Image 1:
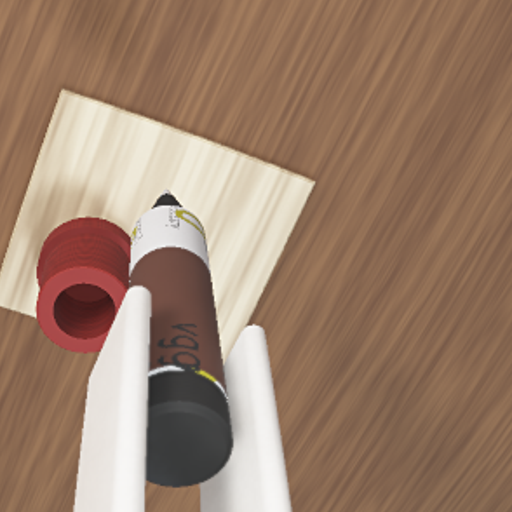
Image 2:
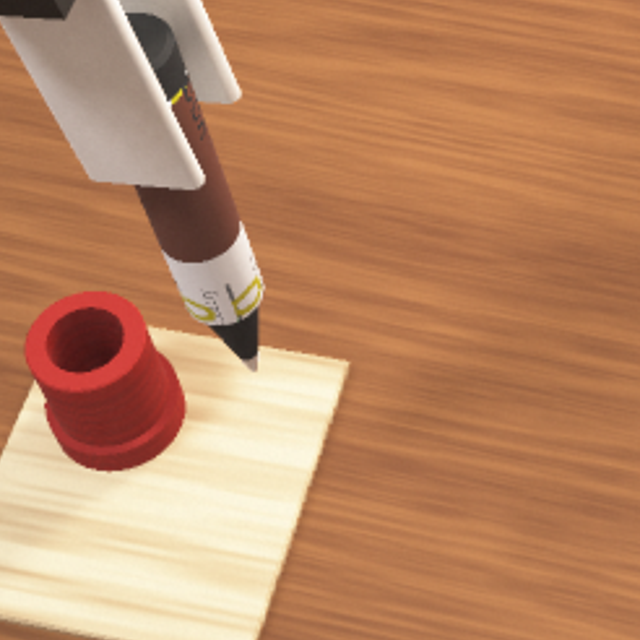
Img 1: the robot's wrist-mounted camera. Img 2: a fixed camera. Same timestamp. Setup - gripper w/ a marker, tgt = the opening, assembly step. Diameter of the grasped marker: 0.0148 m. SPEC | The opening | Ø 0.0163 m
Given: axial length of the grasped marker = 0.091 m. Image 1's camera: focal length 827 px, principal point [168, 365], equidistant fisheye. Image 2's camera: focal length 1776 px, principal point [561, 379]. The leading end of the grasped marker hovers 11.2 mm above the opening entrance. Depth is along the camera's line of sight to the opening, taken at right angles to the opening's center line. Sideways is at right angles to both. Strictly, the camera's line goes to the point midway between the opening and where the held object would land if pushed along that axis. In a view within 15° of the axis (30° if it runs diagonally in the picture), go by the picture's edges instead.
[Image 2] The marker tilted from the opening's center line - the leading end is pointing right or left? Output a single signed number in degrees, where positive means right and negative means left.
2
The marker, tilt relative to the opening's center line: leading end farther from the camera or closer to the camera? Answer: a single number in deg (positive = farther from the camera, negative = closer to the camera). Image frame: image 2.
-2
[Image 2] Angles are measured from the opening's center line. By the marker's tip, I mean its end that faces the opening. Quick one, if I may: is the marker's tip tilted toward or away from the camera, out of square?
Toward
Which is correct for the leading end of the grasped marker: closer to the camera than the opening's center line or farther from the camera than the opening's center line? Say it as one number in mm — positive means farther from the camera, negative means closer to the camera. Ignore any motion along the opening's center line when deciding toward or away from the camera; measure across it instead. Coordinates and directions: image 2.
-29.8
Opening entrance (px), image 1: [84, 311]
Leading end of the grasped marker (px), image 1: [166, 192]
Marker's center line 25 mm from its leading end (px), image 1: [168, 238]
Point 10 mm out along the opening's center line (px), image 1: [82, 330]
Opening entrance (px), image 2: [85, 339]
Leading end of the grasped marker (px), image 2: [254, 369]
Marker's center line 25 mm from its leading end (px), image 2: [225, 294]
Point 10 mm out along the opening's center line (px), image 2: [72, 312]
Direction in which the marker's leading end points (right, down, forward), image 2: [0.07, 0.55, 0.84]
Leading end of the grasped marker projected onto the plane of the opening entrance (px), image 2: [264, 398]
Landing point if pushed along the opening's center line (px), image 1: [164, 177]
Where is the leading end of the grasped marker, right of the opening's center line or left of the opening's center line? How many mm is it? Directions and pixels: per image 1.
19.4 mm right
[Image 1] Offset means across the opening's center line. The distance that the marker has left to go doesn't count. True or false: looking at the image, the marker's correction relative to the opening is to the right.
False
